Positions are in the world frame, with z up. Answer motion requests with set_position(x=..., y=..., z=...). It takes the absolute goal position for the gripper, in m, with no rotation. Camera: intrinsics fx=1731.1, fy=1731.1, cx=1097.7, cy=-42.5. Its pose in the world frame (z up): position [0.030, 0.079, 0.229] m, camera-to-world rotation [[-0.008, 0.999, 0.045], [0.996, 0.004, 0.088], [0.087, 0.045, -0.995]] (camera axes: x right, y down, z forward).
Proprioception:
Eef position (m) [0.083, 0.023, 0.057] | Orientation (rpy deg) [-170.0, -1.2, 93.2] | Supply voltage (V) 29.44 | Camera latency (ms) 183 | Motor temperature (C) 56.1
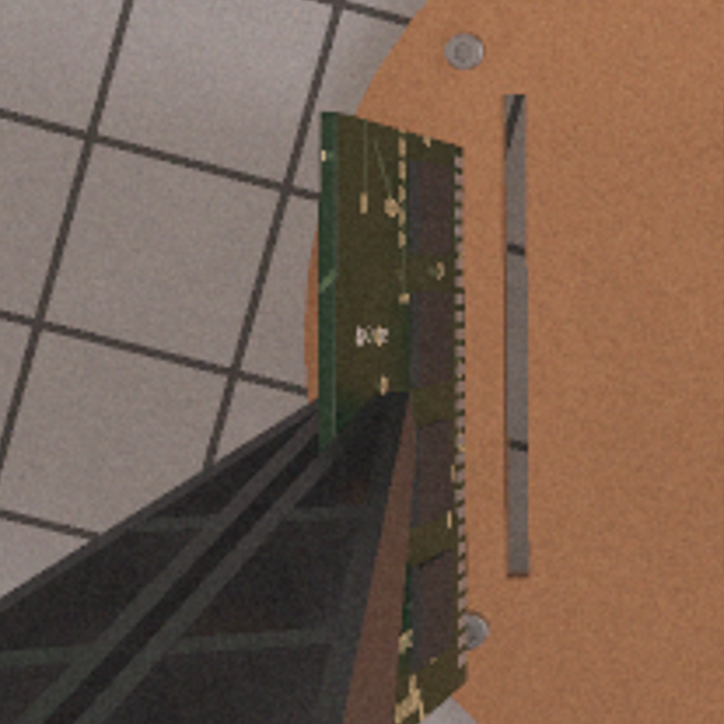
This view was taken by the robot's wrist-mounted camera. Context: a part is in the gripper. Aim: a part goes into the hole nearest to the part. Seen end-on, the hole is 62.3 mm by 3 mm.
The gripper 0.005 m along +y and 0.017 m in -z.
set_position(x=0.083, y=0.028, z=0.040)
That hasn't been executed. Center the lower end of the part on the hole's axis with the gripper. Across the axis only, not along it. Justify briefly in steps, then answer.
Now at [0.083, 0.023, 0.057]
Move by [-0.004, 0.002, 0.000]
x: 0.083 - 0.004 = 0.079
y: 0.023 + 0.002 = 0.025
z: 0.057 + 0.000 = 0.057
Final answer: set_position(x=0.079, y=0.025, z=0.057)
